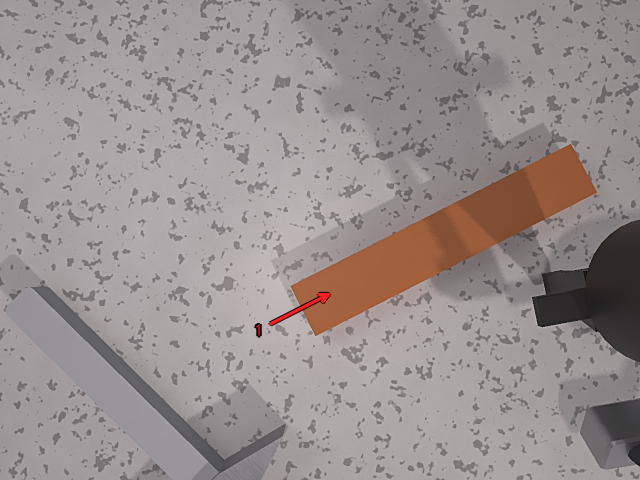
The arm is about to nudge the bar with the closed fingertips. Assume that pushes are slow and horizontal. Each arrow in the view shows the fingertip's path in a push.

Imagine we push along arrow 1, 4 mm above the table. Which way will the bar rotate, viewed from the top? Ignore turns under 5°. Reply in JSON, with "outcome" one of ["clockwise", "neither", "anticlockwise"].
{"outcome": "neither"}

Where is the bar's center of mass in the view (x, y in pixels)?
[441, 239]
